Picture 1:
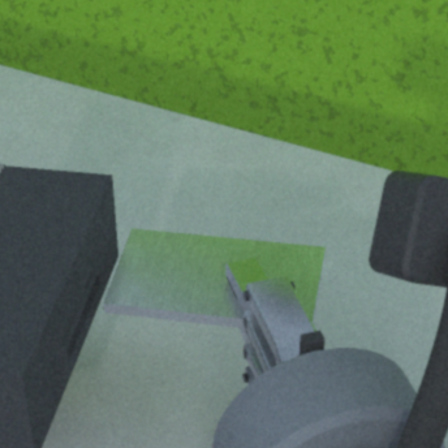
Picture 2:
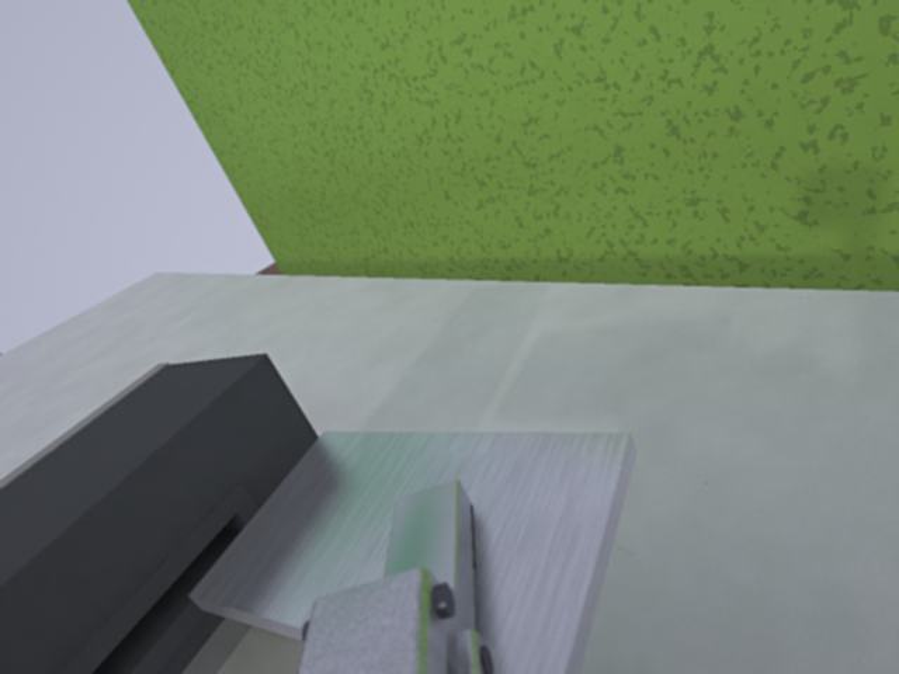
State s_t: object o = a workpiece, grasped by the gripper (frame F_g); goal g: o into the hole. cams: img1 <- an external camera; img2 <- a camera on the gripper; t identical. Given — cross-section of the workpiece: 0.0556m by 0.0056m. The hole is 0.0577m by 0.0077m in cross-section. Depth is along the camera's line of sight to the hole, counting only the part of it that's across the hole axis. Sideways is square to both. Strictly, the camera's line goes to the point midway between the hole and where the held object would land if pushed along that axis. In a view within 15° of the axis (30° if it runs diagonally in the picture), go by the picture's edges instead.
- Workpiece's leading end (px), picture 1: [118, 269]
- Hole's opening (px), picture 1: [85, 313]
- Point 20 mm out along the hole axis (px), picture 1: [128, 318]
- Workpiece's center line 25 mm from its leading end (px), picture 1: [170, 274]
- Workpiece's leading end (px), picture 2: [269, 510]
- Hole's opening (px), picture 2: [160, 617]
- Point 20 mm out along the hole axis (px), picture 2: [210, 634]
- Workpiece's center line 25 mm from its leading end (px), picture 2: [335, 518]
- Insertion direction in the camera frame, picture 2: [-0.82, 0.09, 0.56]
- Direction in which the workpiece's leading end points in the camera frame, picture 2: [-0.82, 0.09, 0.56]
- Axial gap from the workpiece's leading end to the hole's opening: 7 mm
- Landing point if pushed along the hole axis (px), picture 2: [253, 508]
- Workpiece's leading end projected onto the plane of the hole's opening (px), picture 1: [103, 267]
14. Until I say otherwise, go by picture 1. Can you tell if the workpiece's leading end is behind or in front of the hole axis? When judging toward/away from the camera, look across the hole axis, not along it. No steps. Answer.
Behind
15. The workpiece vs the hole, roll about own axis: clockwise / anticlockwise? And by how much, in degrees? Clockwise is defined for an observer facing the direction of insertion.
2 degrees anticlockwise
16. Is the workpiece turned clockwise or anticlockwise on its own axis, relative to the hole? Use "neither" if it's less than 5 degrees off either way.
neither
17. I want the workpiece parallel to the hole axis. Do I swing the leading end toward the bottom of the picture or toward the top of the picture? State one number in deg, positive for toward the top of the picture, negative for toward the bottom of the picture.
0
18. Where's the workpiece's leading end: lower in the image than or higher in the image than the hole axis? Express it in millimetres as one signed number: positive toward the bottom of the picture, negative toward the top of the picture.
-22
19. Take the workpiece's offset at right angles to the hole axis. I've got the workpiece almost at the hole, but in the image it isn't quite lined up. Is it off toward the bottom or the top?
top
